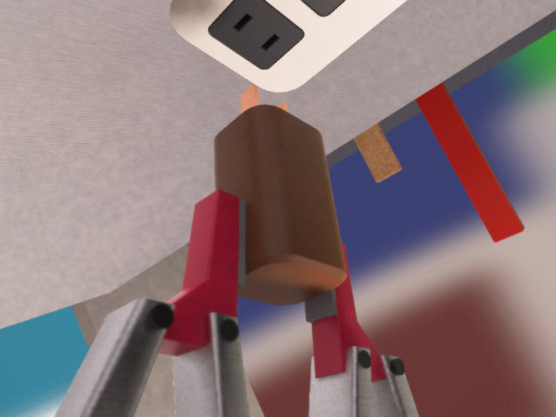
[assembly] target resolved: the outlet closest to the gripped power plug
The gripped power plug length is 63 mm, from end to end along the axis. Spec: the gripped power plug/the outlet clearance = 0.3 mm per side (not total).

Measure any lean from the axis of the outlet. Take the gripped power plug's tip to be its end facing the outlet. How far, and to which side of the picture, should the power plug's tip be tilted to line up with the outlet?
2° to the right

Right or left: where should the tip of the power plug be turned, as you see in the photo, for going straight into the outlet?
right

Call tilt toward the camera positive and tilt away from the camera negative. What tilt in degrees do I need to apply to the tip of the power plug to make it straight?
-2°

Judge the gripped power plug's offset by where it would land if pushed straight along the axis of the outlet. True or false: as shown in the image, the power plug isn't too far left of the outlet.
True

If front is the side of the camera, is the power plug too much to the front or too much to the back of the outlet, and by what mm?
Too much to the back, 0.9 mm.

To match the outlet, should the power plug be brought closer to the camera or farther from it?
Closer
